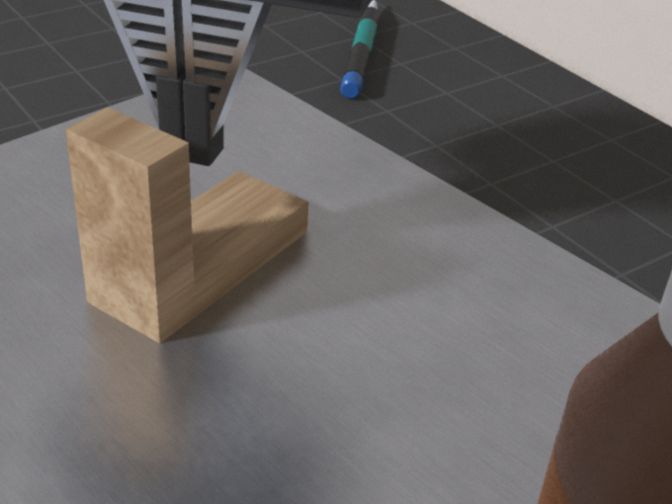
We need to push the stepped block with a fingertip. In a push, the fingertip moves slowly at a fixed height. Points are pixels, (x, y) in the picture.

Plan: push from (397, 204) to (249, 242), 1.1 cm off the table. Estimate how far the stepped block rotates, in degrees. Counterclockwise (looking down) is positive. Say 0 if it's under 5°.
18
